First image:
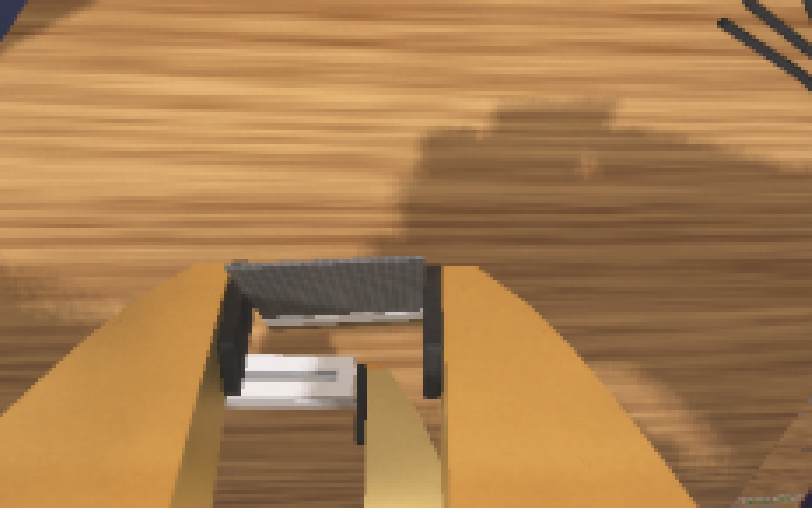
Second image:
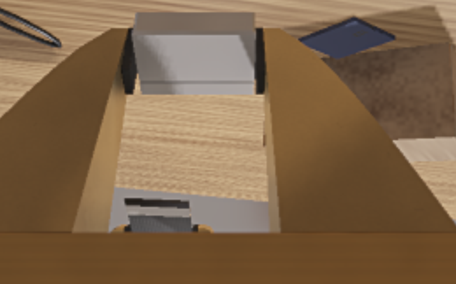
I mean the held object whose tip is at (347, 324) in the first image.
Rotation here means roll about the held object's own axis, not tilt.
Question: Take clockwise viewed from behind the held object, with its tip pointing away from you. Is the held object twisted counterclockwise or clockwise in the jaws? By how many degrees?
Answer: counterclockwise, 3°

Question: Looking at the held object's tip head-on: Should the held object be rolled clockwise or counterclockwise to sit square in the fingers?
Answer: counterclockwise
